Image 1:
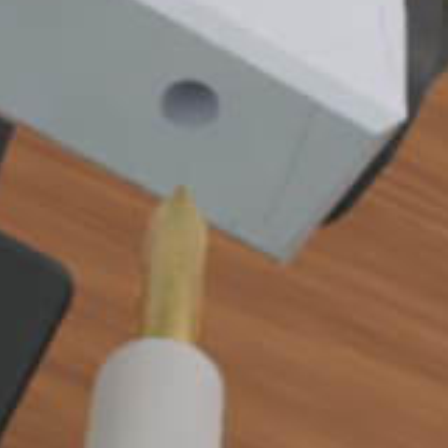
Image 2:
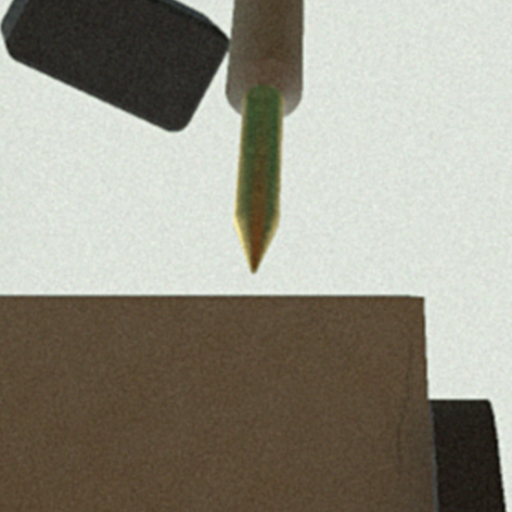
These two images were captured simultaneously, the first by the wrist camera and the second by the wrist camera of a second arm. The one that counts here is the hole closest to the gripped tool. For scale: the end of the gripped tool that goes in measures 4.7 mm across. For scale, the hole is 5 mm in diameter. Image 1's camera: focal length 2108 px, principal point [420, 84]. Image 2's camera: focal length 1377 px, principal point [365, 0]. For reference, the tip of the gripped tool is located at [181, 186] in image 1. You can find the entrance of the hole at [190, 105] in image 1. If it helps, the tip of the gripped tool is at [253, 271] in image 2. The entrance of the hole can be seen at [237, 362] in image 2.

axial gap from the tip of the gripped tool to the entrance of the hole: 9.3 mm
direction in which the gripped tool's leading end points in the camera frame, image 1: [-0.05, -0.44, 0.89]
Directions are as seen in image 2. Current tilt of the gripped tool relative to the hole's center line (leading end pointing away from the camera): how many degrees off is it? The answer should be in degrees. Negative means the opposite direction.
-6
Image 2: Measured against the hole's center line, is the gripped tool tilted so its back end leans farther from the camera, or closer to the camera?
farther
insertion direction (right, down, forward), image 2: [0.00, 0.62, -0.79]
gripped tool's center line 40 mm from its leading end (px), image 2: [267, 37]
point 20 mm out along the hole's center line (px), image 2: [252, 200]
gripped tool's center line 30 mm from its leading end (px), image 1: [158, 399]
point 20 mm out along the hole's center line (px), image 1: [169, 247]
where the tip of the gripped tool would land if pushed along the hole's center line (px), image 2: [247, 352]
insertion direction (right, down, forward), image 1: [-0.01, -0.53, 0.85]
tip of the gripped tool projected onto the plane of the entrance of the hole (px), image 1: [190, 122]
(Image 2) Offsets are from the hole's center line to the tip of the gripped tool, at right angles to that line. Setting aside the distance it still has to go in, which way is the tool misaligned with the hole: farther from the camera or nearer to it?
Nearer
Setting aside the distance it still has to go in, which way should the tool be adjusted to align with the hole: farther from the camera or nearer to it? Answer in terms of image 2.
Farther
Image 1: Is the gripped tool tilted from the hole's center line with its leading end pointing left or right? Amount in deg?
left, 1 deg
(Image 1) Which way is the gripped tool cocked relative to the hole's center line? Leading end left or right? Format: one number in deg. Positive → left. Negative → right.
+1
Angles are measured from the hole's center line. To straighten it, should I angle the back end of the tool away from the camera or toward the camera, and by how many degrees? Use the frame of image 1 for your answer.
Away from the camera, 6 degrees
